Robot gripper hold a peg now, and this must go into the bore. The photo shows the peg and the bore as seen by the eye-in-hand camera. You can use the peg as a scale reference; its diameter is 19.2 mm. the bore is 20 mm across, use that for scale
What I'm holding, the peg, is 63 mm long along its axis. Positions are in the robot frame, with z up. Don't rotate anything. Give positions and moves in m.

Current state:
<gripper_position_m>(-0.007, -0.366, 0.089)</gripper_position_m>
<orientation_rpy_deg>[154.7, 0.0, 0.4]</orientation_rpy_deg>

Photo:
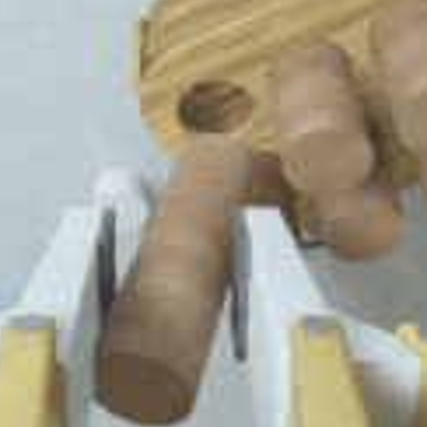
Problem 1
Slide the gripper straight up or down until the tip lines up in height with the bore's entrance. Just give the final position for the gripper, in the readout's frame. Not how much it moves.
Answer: (-0.007, -0.366, 0.064)
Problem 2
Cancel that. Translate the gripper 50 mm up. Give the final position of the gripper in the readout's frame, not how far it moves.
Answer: (-0.007, -0.366, 0.139)
